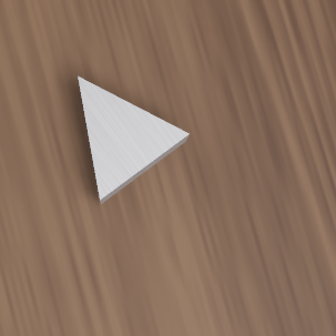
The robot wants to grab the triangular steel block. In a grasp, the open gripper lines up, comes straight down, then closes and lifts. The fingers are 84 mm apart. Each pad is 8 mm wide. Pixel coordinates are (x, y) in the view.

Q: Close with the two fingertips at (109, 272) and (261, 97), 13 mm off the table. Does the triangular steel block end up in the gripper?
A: No
